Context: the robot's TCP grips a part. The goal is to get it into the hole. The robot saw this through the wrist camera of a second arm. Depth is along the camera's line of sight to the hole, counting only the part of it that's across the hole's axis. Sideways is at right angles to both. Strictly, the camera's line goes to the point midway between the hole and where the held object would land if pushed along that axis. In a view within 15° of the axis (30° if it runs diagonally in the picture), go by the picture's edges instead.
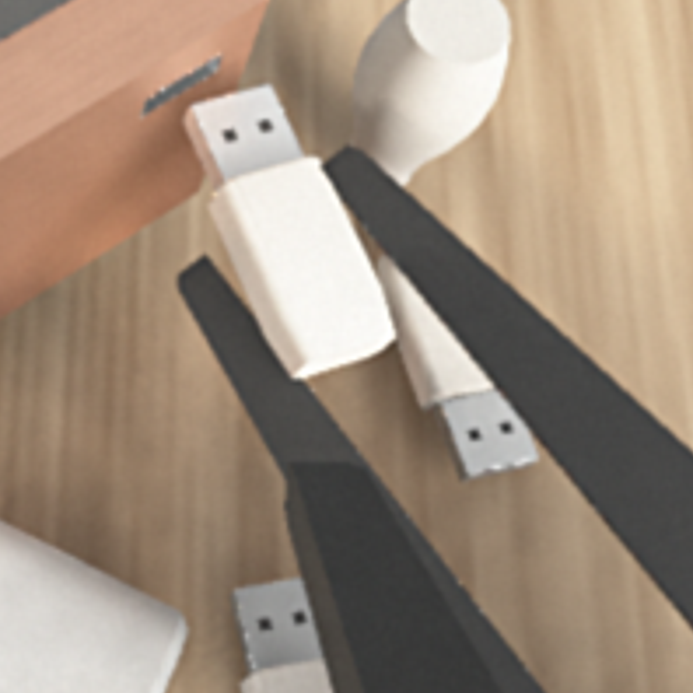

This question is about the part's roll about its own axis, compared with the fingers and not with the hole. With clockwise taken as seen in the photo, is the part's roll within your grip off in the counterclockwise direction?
No

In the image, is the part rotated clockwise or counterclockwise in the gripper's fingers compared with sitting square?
clockwise

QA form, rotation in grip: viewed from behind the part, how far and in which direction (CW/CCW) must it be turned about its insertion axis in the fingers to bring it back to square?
27° CCW

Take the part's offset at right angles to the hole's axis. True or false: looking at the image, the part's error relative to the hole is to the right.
True

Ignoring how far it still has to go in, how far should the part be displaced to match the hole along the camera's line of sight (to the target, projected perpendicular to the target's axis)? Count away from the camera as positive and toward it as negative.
-7.3 mm

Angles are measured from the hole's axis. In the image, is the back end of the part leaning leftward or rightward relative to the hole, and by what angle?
Leftward, 14°

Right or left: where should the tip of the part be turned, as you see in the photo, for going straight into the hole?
left
